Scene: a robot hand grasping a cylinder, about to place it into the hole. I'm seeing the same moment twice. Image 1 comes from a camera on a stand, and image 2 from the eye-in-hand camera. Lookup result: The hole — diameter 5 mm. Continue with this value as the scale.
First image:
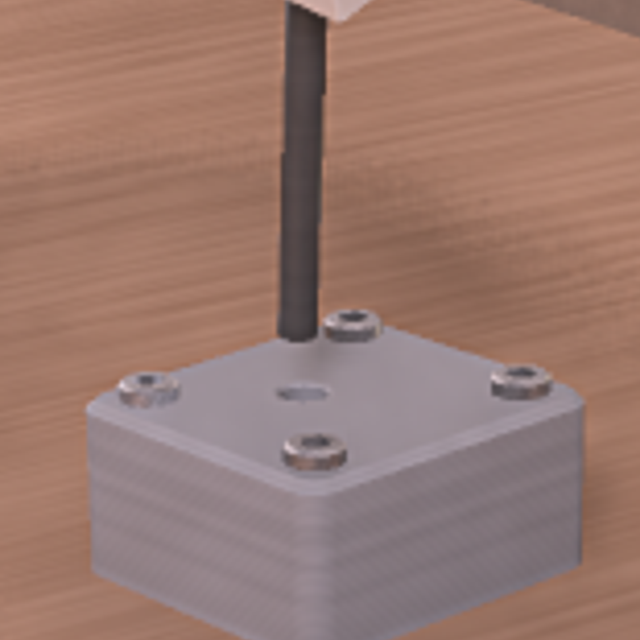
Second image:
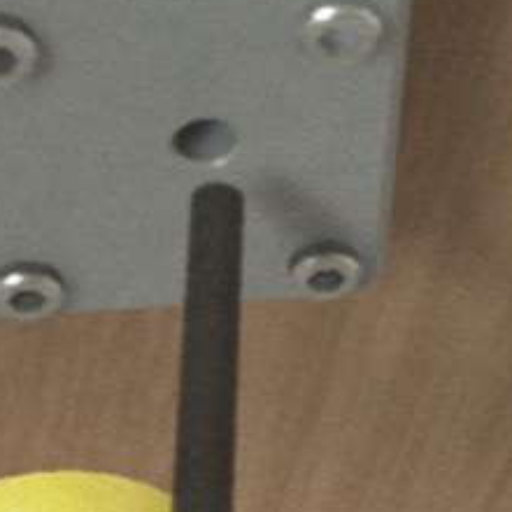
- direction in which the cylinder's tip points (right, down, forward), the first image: [-0.02, 0.86, 0.52]
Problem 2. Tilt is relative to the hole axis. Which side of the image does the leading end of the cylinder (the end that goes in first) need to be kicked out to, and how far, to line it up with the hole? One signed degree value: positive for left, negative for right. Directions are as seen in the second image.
7°
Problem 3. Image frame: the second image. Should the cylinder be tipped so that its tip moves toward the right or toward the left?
Its tip should move toward the left.
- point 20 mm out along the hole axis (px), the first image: [301, 201]
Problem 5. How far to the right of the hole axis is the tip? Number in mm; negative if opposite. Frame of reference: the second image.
0.4
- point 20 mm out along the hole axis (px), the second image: [228, 353]
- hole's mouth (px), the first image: [303, 391]
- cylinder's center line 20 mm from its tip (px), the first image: [302, 149]
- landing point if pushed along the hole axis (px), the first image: [298, 391]
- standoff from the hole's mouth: 6.2 mm
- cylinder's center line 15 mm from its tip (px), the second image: [209, 356]
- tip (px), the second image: [217, 200]
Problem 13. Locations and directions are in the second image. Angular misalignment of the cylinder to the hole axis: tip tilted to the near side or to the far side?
far side
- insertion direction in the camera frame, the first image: [0.02, 0.91, 0.41]
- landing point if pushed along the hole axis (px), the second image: [211, 139]
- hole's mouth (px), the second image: [206, 144]
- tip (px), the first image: [297, 333]
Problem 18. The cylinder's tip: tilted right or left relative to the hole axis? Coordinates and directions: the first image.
left
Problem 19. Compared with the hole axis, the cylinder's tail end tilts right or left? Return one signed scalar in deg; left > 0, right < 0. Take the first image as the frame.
-2
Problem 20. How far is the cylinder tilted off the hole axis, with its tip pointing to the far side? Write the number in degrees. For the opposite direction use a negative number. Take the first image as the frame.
7
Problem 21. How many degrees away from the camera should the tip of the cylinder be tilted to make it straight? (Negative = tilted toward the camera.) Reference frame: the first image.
-7°
